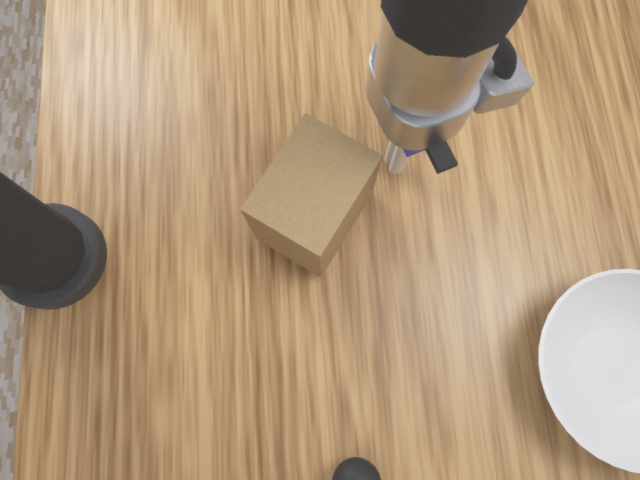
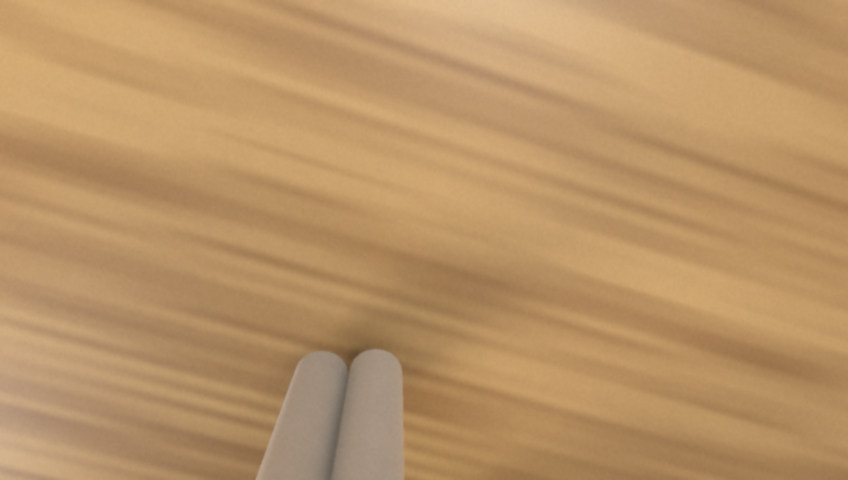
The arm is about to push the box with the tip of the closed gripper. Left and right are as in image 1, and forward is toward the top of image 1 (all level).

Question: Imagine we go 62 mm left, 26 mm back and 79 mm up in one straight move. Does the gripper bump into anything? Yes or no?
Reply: Yes
